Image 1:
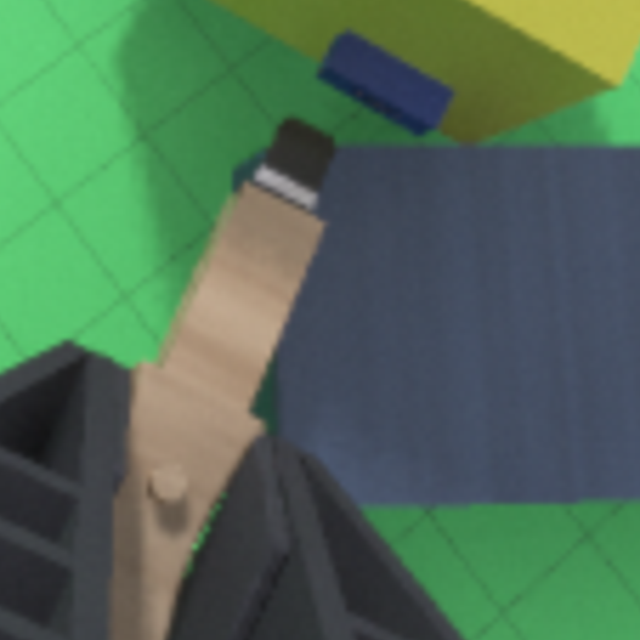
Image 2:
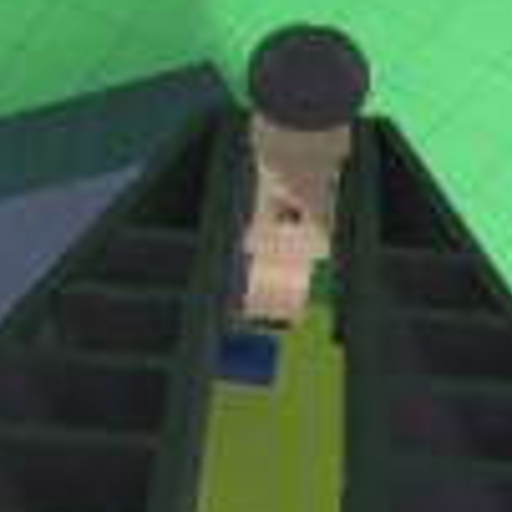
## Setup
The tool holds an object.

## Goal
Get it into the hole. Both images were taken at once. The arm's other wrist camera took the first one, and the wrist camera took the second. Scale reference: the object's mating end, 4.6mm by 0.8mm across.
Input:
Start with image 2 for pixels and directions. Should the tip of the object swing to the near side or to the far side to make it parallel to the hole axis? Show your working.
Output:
Tip at (270, 326)
50 mm back along its center line: (311, 56)
If it were straight, that would be at (341, 1)
The difference has a component of 55.0 px to the near side
At about 7.01 px/mm, that's 55.0 / 7.01 = 7.8 mm
Its rear end leans asin(7.8 / 50) = 9° that way, so its tip points to the far side
=> Near side

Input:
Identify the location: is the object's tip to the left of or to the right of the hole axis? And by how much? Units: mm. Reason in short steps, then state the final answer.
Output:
Tip at (270, 326), hole at (239, 348)
Gap along the axis ≈ 3.8 mm
Pushed straight in, it lands at (266, 346)
Its miss has a component of 26.0 px right
Scale that way ≈ 8.57 px/mm
Offset = 26.0 / 8.57 = 3.0 mm
=> 3.0 mm right

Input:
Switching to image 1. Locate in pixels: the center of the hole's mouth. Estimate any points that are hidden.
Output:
(373, 102)

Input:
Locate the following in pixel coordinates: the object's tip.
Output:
(311, 126)

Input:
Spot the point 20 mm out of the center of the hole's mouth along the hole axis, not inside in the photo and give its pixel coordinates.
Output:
(249, 345)

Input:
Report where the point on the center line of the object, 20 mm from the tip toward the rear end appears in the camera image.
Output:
(204, 375)

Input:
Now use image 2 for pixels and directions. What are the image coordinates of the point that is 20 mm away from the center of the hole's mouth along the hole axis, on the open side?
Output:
(261, 236)

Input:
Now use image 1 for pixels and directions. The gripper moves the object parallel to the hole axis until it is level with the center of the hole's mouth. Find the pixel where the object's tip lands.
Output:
(334, 82)

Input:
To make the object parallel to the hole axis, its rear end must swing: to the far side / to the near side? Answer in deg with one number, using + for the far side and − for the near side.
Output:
8

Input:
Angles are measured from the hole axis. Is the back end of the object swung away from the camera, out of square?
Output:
No

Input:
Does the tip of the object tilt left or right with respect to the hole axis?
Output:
Left

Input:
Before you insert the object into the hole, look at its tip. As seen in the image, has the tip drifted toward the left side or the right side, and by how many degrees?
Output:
The left side, 4 degrees
